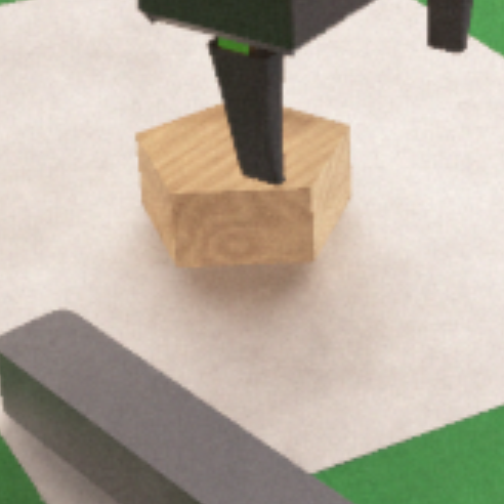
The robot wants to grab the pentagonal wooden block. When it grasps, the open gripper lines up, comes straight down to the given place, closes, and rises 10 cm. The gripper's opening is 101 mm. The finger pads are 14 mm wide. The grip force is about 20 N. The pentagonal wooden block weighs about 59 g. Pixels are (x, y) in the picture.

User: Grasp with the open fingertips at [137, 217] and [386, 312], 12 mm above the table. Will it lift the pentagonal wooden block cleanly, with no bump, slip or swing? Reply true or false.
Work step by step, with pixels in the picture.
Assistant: Way in: clear.
The fingers overlap it by 16 mm from their tips.
They only catch its edge, so the first finger pushes it aside.
Answer: false
